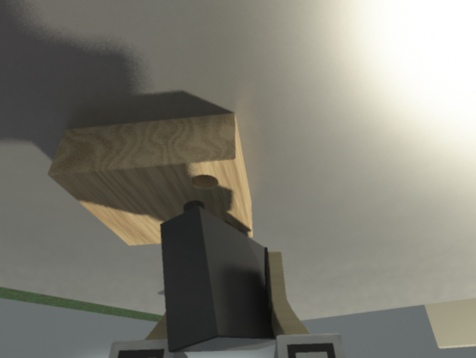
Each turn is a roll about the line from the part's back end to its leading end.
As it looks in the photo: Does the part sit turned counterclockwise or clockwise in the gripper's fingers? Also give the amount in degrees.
Counterclockwise, 25 deg
